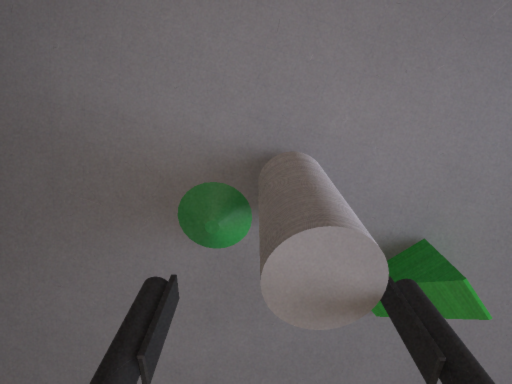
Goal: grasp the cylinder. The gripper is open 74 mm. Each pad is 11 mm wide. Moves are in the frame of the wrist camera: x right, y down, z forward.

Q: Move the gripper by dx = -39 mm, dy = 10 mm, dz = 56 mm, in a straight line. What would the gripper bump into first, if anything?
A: The cylinder

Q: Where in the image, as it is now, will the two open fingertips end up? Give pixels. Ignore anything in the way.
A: (135, 271) and (267, 272)

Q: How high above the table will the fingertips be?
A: 34 mm

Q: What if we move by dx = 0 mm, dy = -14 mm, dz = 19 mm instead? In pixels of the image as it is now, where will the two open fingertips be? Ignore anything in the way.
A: (190, 239) and (362, 241)

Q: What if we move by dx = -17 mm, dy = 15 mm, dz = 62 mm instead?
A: (179, 276) and (306, 277)

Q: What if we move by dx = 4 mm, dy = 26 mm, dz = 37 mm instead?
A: (206, 313) and (356, 314)

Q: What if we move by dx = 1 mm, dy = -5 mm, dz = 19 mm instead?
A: (193, 259) and (365, 261)

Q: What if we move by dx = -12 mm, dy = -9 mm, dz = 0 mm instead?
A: (144, 261) and (348, 262)

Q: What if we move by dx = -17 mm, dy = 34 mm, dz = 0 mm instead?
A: (132, 379) and (336, 380)

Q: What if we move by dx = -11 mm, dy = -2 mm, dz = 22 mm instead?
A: (165, 265) and (334, 266)

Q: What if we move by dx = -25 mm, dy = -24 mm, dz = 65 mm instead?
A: (165, 208) and (291, 210)
